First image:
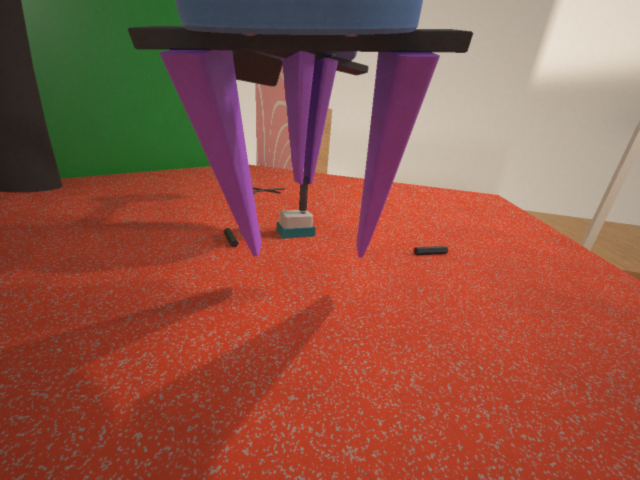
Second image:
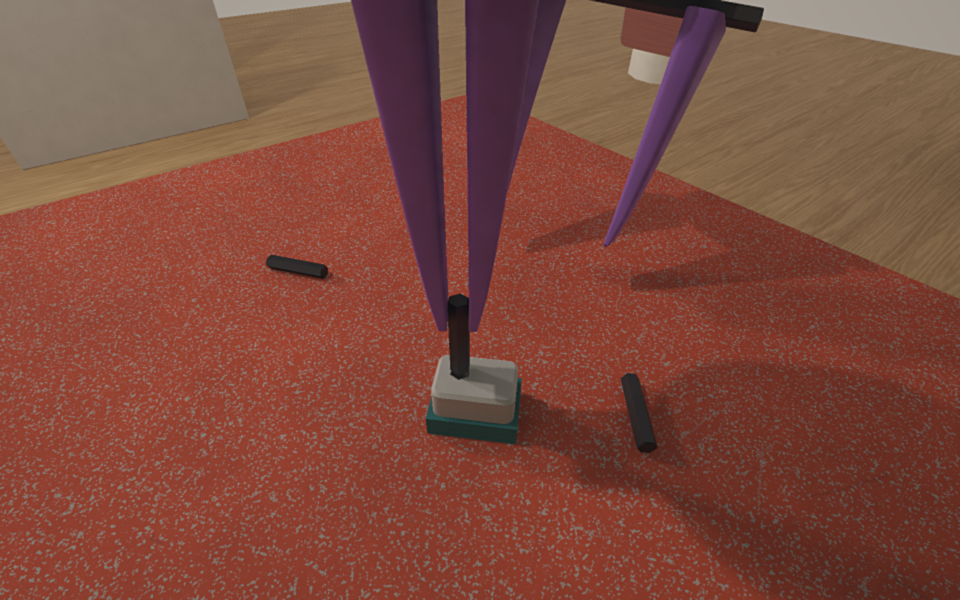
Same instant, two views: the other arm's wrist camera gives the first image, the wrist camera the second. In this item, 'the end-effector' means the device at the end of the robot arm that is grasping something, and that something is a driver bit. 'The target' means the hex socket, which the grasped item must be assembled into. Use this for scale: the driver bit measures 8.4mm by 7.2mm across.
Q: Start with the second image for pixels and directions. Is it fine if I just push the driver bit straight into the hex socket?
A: Yes. It's lined up and straight, so push it straight in.
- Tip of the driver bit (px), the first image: (302, 210)
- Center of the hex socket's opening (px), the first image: (302, 212)
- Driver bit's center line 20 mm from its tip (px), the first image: (303, 191)
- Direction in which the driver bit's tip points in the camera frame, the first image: [-0.07, 0.93, 0.36]
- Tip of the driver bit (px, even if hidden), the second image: (460, 367)
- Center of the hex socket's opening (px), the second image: (460, 371)
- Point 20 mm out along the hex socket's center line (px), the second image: (459, 336)
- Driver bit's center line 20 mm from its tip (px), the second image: (459, 331)
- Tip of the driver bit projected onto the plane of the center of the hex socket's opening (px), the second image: (460, 371)
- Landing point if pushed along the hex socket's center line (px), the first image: (302, 212)
